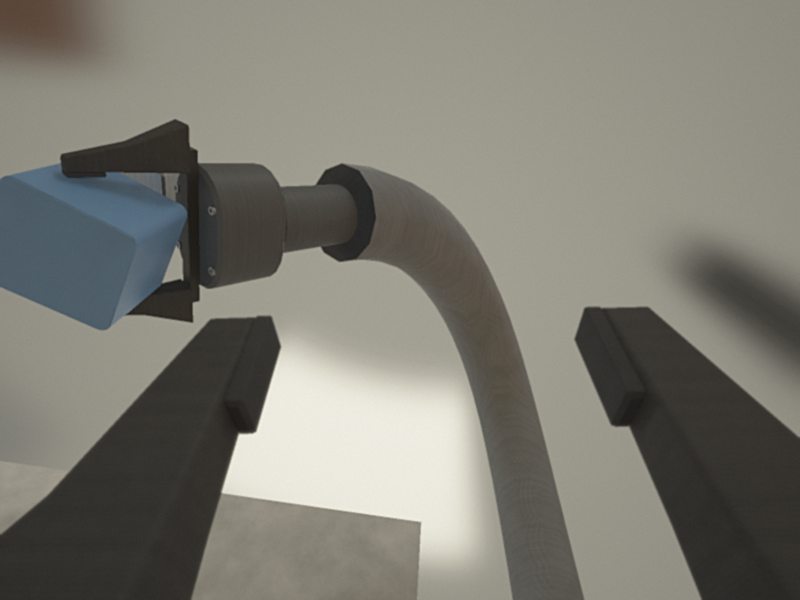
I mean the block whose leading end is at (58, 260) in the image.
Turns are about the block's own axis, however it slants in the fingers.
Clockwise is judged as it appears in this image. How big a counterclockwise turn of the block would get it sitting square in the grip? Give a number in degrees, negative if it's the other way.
+19
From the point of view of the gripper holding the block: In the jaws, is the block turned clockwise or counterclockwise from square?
Counterclockwise
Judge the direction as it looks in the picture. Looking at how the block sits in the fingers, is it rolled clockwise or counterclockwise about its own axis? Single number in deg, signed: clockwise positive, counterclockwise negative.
+19
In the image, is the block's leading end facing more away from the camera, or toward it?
Toward
